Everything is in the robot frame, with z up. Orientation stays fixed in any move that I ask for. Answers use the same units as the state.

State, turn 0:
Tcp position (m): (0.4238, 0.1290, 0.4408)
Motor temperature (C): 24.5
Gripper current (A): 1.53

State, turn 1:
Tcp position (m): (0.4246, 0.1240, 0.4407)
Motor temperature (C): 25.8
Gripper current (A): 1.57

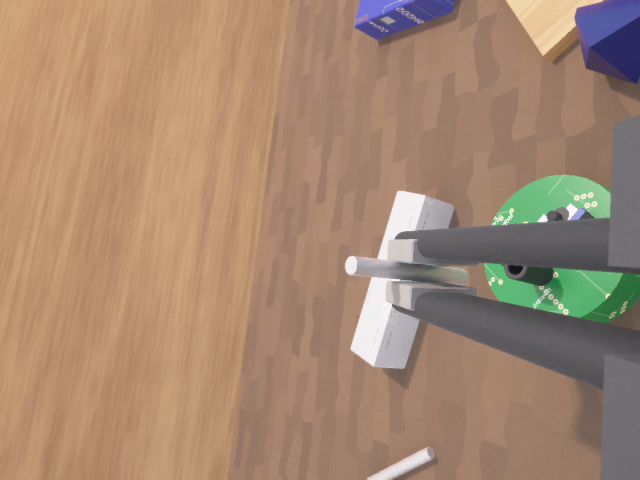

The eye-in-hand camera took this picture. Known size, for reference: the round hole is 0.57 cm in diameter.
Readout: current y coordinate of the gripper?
0.1240

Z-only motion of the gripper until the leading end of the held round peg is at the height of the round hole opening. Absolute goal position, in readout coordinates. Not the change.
(0.4246, 0.1240, 0.4232)

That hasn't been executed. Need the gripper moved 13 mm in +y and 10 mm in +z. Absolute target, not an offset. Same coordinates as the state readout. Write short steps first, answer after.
Now at (0.4246, 0.1240, 0.4407)
Move by (0.0000, 0.0130, 0.0100)
x: 0.4246 + 0.0000 = 0.4246
y: 0.1240 + 0.0130 = 0.1370
z: 0.4407 + 0.0100 = 0.4507
So: (0.4246, 0.1370, 0.4507)

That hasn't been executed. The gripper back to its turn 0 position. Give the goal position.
(0.4238, 0.1290, 0.4408)
